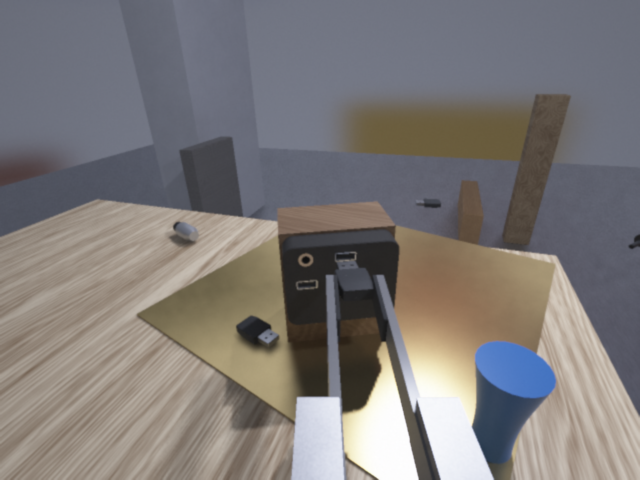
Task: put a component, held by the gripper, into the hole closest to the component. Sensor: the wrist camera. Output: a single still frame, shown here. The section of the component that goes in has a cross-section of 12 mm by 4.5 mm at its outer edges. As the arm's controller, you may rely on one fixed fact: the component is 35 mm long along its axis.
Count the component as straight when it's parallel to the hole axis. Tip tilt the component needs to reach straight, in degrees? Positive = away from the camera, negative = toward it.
-2.2°
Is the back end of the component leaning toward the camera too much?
Yes
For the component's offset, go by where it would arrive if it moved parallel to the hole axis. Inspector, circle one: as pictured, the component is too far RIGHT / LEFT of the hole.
Left
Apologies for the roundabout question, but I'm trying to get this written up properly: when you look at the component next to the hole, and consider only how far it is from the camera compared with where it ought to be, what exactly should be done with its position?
Move it closer to the camera
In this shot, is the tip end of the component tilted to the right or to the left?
It's tilted to the left.
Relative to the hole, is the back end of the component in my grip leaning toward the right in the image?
Yes
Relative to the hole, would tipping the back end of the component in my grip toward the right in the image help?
No
